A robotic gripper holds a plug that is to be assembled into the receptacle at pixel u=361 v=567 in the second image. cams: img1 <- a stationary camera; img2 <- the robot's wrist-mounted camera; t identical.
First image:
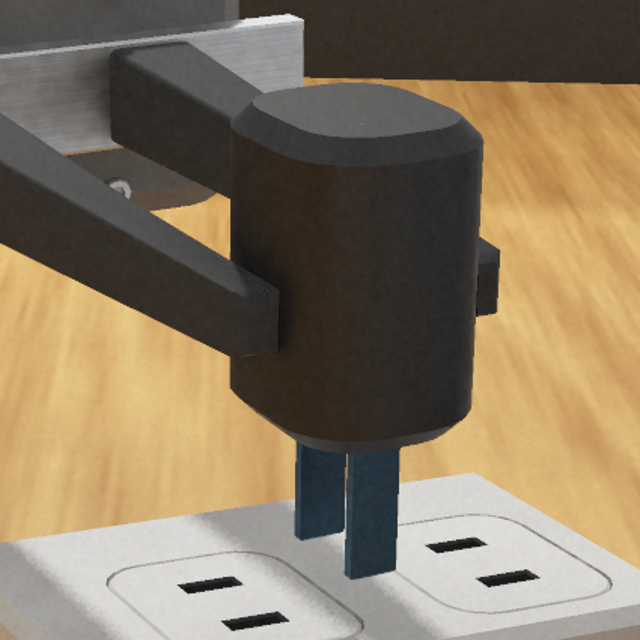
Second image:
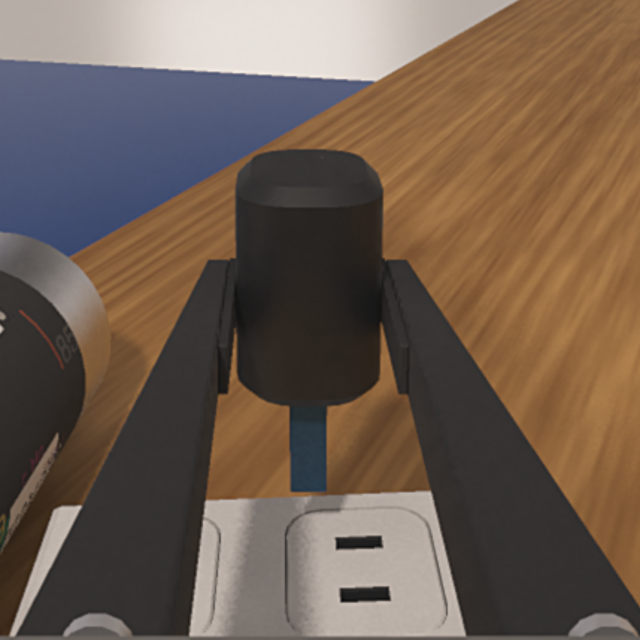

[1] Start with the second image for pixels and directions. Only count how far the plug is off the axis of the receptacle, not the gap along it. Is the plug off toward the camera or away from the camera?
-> away from the camera
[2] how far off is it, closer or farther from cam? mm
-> farther, 12.8 mm
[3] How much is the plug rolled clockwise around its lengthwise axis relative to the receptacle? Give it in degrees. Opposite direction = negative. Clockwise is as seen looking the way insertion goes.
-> 0
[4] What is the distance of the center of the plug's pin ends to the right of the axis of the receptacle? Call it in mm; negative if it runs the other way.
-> -8.8
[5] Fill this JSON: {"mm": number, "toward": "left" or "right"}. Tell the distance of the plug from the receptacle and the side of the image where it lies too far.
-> {"mm": 8.8, "toward": "left"}
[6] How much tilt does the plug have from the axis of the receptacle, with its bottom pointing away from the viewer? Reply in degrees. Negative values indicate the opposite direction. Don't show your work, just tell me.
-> -2
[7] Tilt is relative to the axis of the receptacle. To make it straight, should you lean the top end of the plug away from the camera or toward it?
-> toward
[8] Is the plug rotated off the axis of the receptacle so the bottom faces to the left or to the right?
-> Left
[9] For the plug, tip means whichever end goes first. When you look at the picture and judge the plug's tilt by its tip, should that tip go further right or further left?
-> The tip should go further right.
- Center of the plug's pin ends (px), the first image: [344, 555]
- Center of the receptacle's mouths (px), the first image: [232, 602]
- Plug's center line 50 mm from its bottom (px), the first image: [354, 161]
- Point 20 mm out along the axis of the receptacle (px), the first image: [237, 455]
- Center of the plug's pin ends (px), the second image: [307, 470]
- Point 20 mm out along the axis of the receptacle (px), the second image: [358, 461]
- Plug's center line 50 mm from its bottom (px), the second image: [308, 201]
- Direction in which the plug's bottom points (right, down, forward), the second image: [0.00, 0.99, 0.17]
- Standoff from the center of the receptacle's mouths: 10.2 mm
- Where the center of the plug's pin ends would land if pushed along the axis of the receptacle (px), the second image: [309, 520]
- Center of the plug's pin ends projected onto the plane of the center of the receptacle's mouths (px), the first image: [340, 630]
